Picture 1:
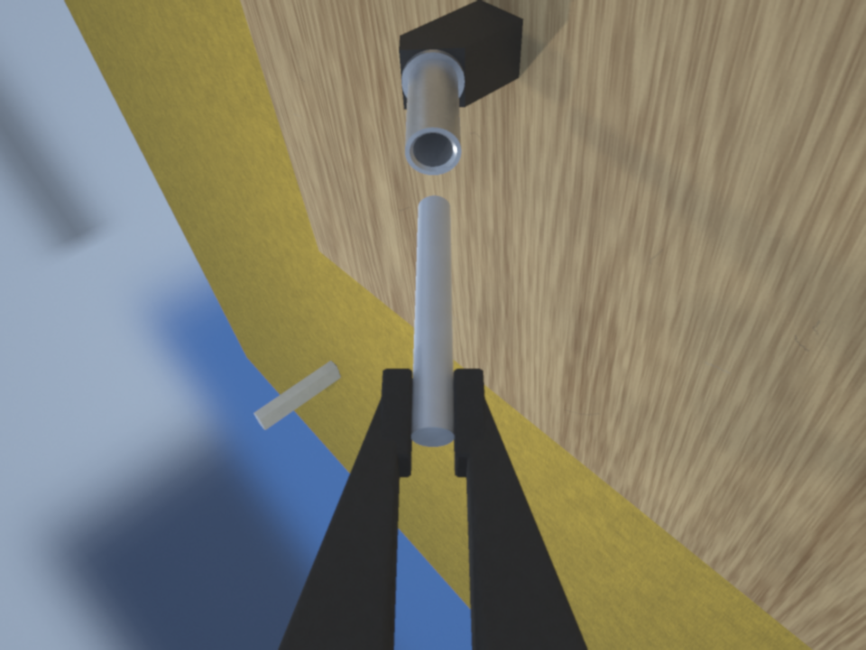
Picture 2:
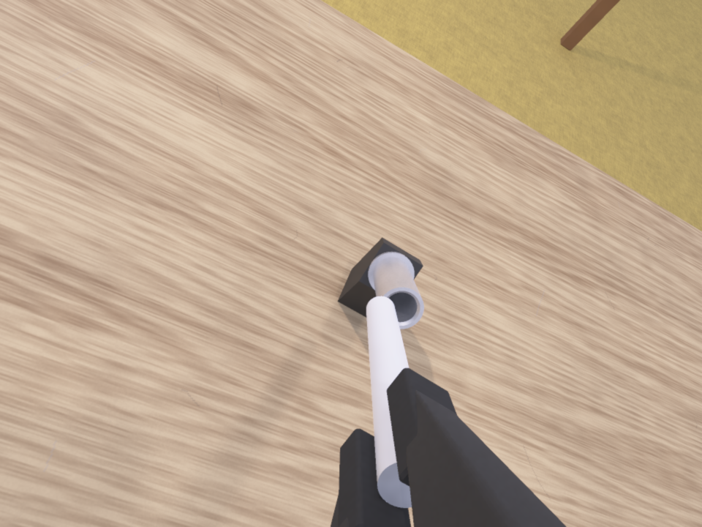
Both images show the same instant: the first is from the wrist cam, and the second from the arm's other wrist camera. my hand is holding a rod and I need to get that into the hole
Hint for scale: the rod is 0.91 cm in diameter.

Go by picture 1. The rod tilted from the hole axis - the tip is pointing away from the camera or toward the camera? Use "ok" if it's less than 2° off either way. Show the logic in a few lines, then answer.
Tip at (434, 208)
50 mm back along its center line: (433, 355)
If it were straight, that would be at (434, 352)
The difference has a component of 2.7 px away from the camera
At about 2.55 px/mm, that's 2.7 / 2.55 = 1.1 mm
Its rear end leans asin(1.1 / 50) = 1° that way, so its tip points toward the camera
Answer: ok
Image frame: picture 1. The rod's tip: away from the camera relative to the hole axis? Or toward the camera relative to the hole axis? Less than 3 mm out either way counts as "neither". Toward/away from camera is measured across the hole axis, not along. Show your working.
Picture 1: tip at (434, 208), hole at (433, 152)
Picture 2: tip at (380, 309), hole at (401, 308)
Let g be the gap along the axis, d the offset away from picture 1's camera, and s the offset to the right in picture 1
s ≈ 0.4 mm
In picture 1 it looks 15.1 mm out along the axis: 0.58 g + 0.81 d = 15.1
In picture 2 it looks -1.4 mm out along the axis: 0.41 g - 0.7 d + 0.58 s = -1.4
Solving: g = 12.5 mm, d = 9.7 mm
Answer: Away
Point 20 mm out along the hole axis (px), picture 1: (433, 198)
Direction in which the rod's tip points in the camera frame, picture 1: [0.01, -0.79, 0.61]
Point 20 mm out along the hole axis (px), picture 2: (409, 334)
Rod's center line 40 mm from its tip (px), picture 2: (390, 377)
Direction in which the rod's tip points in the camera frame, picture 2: [0.01, -0.29, 0.96]
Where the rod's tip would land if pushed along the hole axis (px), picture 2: (377, 295)
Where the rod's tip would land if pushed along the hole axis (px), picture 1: (434, 180)
